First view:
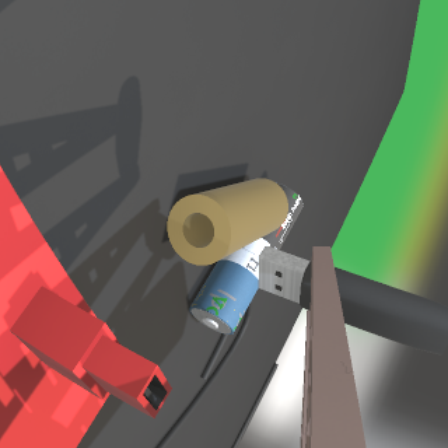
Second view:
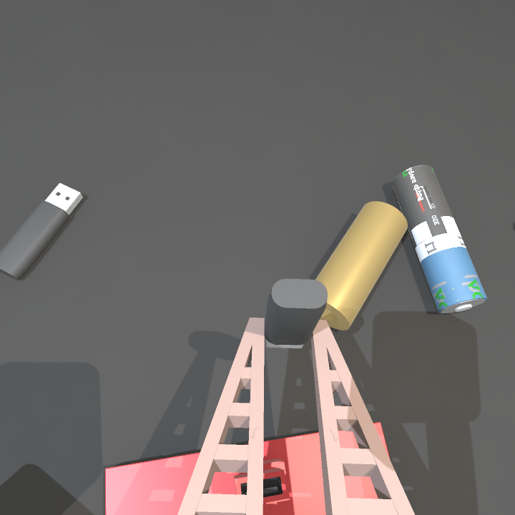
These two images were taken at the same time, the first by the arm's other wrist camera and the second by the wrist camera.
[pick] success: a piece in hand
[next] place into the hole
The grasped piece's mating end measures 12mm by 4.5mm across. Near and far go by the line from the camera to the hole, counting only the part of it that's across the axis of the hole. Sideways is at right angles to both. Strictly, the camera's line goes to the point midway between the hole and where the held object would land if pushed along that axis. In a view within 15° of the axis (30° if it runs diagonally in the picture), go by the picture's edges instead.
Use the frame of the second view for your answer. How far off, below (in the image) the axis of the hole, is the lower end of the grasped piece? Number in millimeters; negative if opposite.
-44.0
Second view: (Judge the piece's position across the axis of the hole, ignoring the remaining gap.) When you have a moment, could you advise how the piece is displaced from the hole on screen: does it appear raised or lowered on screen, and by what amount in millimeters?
Raised, 44.0 mm
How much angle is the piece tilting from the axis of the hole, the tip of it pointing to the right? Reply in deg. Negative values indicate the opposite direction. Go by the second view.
3
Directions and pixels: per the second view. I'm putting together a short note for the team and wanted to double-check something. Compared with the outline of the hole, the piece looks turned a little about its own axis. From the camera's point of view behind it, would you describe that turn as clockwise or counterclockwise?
Clockwise
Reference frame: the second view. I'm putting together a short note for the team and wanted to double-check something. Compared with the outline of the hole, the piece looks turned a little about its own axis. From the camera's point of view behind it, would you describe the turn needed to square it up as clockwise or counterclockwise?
Counterclockwise
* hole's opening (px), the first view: x=155, y=393
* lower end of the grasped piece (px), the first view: x=261, y=267
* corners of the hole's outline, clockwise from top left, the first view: x=155, y=373, x=167, y=392, x=156, y=411, x=142, y=394
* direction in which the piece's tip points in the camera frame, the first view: [-0.91, -0.30, 0.30]
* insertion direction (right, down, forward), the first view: [-0.90, -0.34, 0.27]
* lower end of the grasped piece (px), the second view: x=284, y=341
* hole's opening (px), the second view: x=261, y=488
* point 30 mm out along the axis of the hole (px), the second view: x=272, y=501
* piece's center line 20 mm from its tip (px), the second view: x=289, y=325
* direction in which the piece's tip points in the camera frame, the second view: [-0.02, 0.41, 0.91]
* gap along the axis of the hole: 1.7 mm
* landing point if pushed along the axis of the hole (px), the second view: x=283, y=342
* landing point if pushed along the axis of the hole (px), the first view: x=255, y=264
